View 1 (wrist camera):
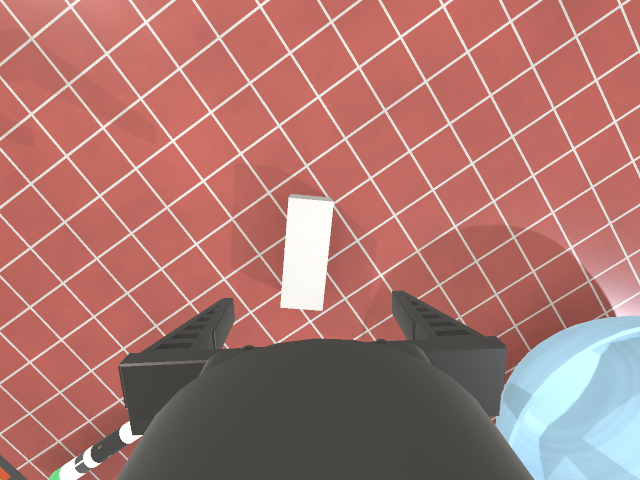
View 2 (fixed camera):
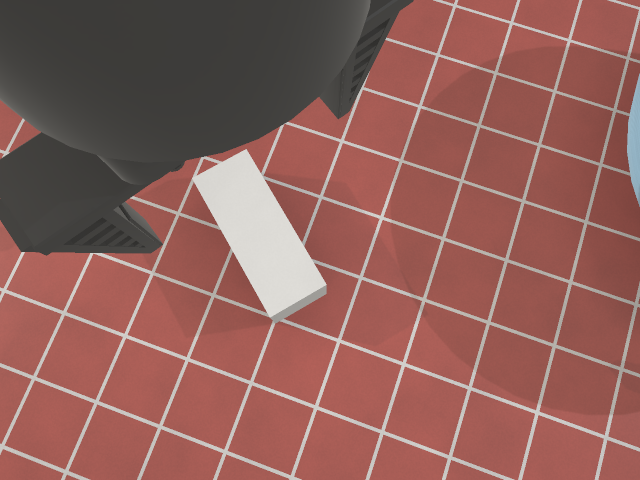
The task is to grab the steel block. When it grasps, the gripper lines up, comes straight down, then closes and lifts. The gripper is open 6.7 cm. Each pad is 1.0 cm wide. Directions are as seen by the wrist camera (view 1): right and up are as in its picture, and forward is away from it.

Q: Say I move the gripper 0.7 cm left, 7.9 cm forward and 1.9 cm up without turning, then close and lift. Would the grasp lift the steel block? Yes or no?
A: Yes
